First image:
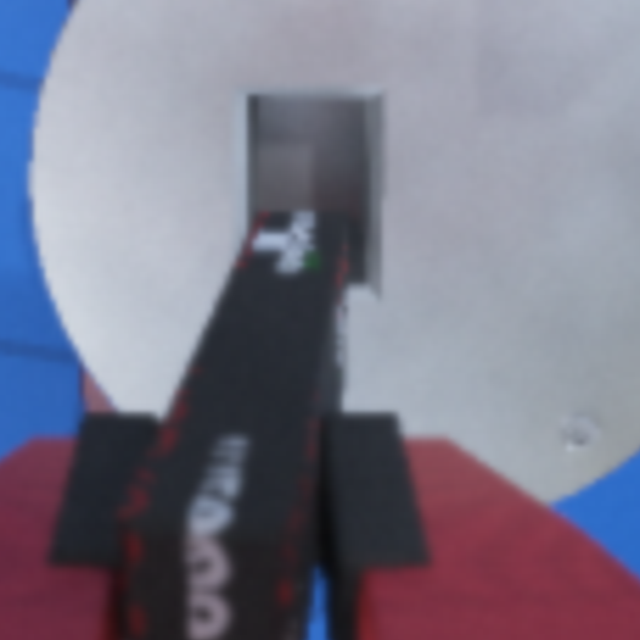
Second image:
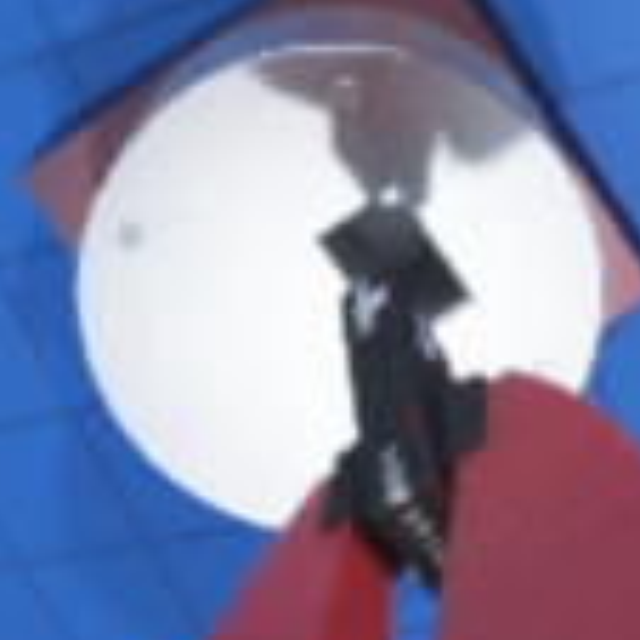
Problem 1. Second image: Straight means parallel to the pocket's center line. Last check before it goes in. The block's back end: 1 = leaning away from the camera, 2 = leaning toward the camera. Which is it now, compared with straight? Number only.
2
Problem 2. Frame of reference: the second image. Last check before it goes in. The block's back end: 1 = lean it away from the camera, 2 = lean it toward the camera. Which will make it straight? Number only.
1
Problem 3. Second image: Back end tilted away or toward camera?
toward
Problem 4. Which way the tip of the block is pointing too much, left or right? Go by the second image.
It points too much to the left.
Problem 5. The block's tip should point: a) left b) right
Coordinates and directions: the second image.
b
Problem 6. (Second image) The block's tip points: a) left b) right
a
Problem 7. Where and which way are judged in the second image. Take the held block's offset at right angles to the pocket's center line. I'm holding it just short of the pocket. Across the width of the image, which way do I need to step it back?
To the right.
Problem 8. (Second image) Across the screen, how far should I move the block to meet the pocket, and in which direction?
1.4 mm to the right
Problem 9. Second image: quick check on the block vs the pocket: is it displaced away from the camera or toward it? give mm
toward the camera, 2.8 mm
